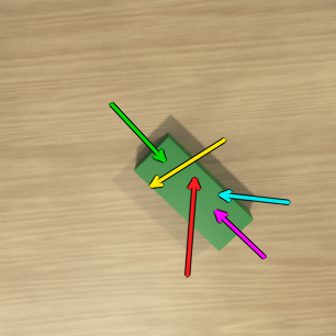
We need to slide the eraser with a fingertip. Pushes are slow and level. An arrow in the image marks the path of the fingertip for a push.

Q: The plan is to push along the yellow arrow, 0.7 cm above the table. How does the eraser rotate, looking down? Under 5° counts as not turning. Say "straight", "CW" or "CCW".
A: CCW
